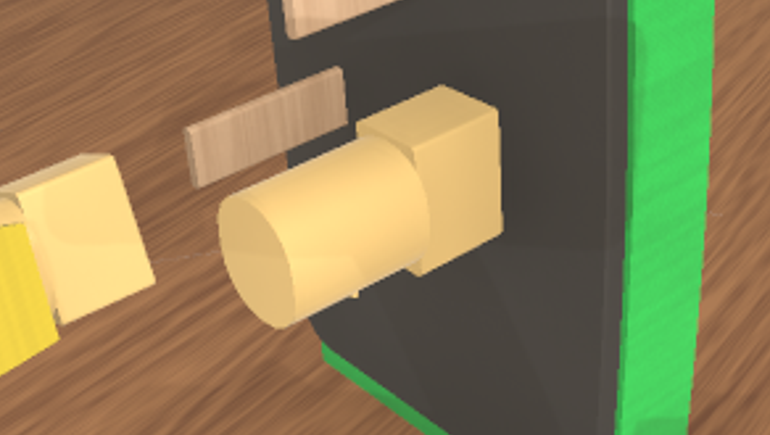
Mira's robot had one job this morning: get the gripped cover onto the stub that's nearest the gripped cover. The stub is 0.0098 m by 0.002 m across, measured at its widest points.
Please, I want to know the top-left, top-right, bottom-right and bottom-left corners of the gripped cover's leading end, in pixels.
(81, 153), (114, 154), (157, 284), (123, 276)

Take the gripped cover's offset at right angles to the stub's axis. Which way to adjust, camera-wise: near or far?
Near.

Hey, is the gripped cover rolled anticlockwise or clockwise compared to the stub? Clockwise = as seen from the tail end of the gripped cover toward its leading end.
anticlockwise

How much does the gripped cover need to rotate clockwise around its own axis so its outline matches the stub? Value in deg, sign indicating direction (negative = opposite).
19

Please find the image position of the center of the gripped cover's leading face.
(119, 217)

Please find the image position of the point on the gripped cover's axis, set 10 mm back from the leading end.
(58, 243)

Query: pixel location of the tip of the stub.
(191, 158)

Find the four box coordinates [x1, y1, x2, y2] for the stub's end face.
[183, 128, 198, 188]

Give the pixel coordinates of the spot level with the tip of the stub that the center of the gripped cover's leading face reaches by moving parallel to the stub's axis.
(194, 185)

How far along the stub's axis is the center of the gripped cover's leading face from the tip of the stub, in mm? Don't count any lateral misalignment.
12.9 mm
